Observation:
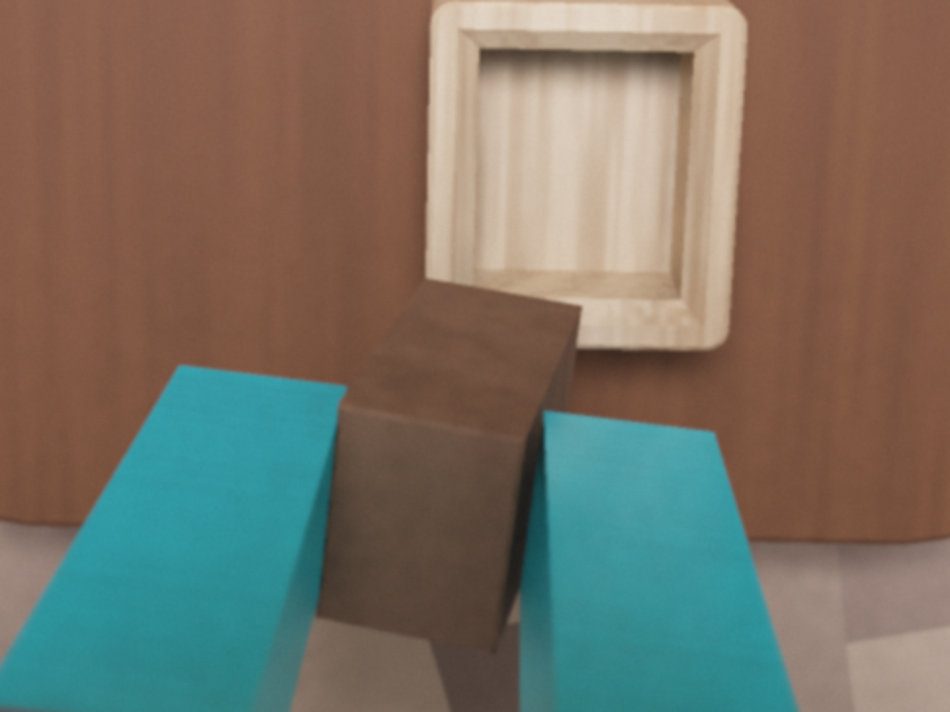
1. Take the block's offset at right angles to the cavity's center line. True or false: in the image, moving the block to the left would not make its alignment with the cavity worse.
False

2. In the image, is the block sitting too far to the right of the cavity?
No

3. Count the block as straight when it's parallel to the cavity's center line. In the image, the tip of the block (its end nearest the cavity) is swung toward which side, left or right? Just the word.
right

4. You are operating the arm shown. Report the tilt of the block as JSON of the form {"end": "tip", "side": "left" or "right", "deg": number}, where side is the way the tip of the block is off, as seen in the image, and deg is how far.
{"end": "tip", "side": "right", "deg": 11.8}

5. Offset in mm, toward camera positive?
-13.1 mm

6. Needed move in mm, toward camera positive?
13.1 mm

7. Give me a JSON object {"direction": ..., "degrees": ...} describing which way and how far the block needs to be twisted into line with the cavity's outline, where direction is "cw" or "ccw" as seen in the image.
{"direction": "ccw", "degrees": 5.6}

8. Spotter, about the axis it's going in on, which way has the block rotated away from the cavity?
Clockwise

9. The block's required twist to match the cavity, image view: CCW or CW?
CCW
